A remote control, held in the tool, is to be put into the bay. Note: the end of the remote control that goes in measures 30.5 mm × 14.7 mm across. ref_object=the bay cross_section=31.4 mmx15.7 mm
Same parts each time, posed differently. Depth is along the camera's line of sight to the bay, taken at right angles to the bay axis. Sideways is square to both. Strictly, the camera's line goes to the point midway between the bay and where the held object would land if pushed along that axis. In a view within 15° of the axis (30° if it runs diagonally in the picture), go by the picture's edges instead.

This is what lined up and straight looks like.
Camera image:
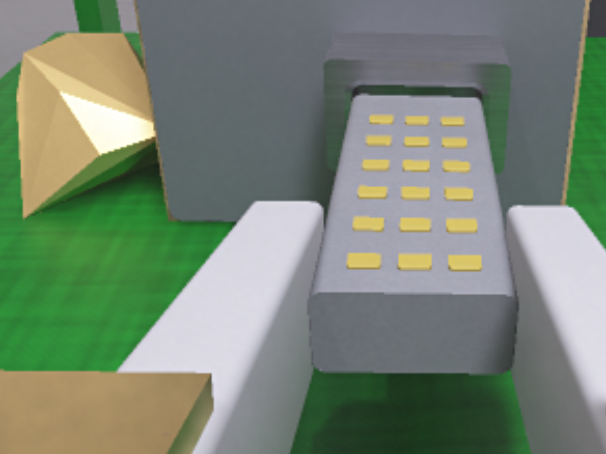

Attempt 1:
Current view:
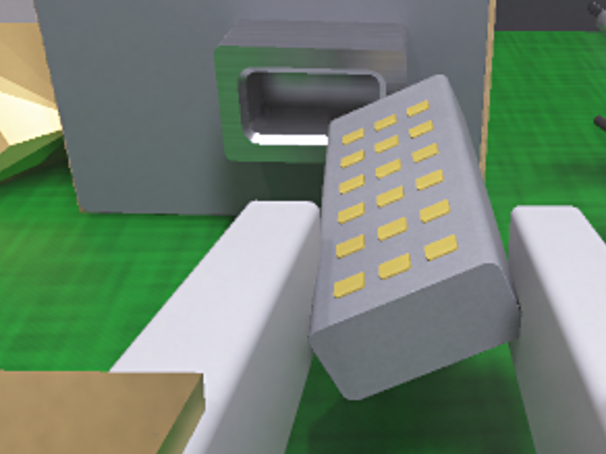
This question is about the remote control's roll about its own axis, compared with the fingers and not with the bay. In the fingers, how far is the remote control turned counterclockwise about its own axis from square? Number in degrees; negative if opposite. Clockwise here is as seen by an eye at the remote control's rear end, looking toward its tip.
25

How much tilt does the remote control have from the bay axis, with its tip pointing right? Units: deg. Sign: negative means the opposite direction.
-4

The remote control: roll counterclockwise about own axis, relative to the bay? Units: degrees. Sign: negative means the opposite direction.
25
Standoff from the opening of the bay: 2.8 mm

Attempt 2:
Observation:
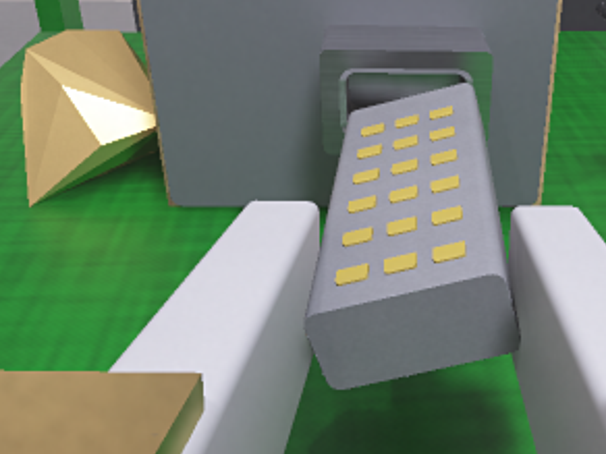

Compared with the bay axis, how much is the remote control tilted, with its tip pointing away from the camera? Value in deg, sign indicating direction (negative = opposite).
0

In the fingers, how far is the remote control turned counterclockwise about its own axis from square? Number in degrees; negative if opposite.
16

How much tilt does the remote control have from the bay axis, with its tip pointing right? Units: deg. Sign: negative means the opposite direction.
2

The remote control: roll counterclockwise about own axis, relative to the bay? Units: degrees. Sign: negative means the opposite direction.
16
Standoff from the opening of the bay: 21.4 mm

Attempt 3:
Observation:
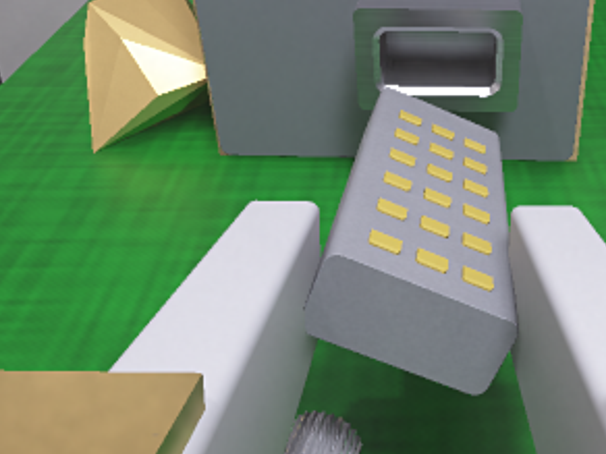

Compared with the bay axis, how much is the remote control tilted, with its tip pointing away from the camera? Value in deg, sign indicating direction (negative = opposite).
7

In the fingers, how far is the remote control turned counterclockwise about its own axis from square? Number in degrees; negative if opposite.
-22

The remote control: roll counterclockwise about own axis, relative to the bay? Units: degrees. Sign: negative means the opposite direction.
-23
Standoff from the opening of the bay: 32.9 mm

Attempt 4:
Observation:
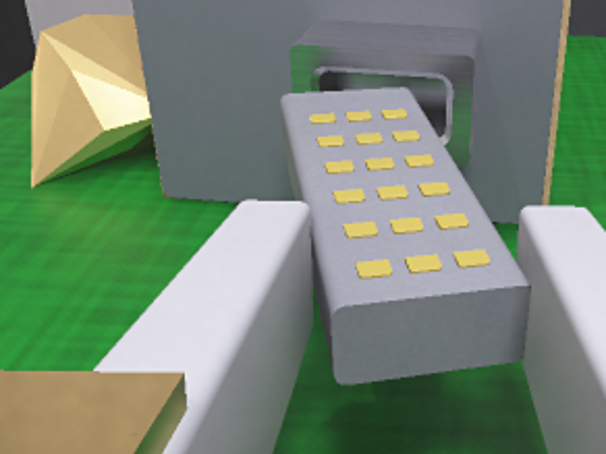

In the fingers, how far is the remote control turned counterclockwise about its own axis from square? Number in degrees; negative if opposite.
0

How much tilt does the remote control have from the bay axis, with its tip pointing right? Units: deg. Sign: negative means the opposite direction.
-19

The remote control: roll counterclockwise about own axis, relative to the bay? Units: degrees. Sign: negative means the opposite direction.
0
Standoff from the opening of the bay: 9.9 mm

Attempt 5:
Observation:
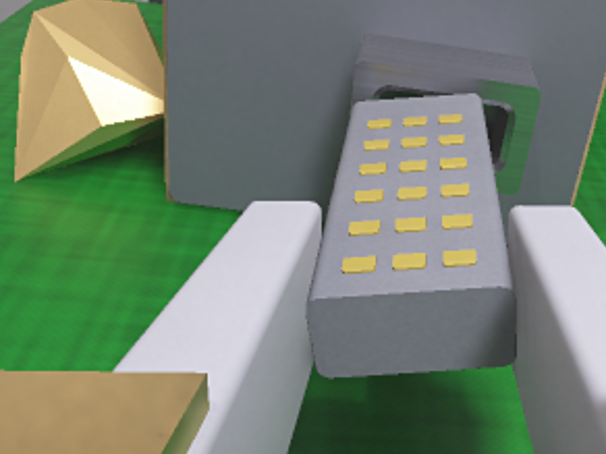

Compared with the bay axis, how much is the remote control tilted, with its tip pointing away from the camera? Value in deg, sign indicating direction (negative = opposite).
0

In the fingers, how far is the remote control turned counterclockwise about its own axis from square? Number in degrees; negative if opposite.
6

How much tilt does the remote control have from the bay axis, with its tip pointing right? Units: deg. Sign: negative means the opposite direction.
0

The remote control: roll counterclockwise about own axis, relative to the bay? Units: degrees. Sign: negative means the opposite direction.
13
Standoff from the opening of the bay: 2.0 mm

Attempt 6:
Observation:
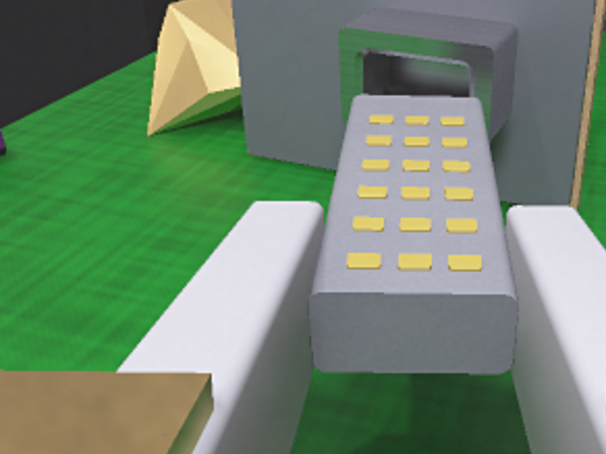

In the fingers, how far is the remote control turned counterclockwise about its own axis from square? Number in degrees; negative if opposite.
0

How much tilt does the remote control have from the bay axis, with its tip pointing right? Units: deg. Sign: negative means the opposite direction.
-21

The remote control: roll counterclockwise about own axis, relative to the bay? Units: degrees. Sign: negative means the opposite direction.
0
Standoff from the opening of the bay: 29.9 mm

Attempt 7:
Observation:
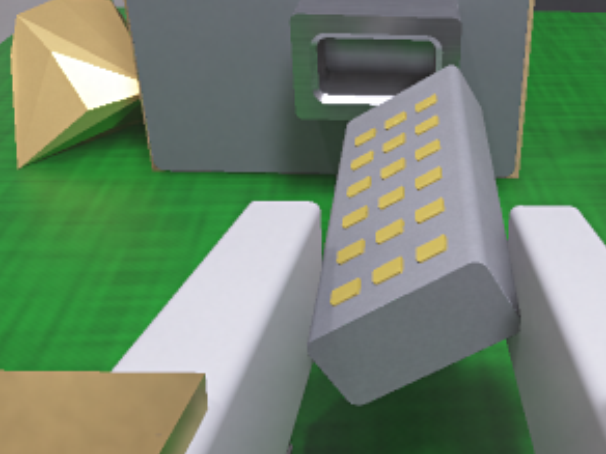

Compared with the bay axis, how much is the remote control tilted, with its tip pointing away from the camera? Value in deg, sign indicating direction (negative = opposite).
-1

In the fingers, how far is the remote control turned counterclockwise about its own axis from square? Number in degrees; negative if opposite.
32

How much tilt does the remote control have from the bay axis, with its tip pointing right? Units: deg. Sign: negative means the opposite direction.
0

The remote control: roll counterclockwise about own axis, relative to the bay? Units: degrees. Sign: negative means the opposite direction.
32
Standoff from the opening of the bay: 29.3 mm
